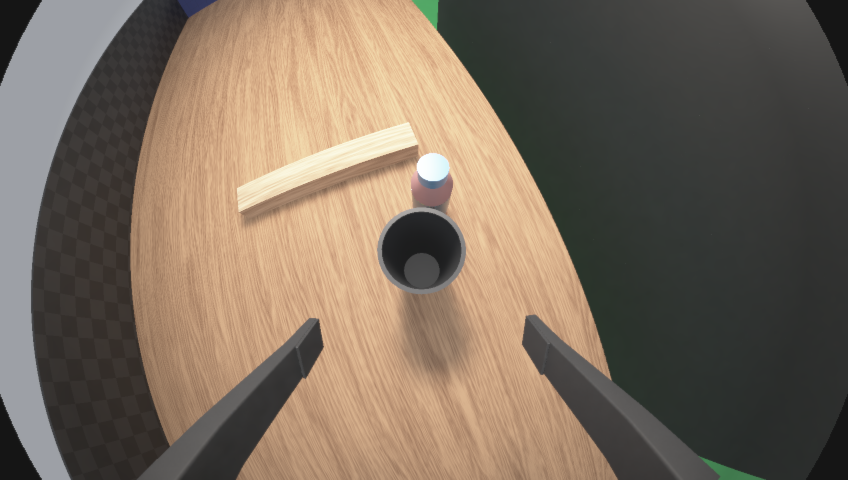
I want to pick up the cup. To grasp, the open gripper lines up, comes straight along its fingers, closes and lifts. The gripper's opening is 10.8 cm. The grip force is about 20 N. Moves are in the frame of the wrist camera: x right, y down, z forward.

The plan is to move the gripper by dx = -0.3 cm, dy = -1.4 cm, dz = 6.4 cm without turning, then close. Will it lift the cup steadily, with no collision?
No

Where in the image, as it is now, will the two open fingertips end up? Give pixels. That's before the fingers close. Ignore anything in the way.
[346, 288] and [491, 286]

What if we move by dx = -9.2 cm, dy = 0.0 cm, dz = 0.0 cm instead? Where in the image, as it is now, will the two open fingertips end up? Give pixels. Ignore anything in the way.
[199, 316] and [349, 331]

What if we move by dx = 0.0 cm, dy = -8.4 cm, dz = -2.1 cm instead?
[304, 165] and [540, 162]
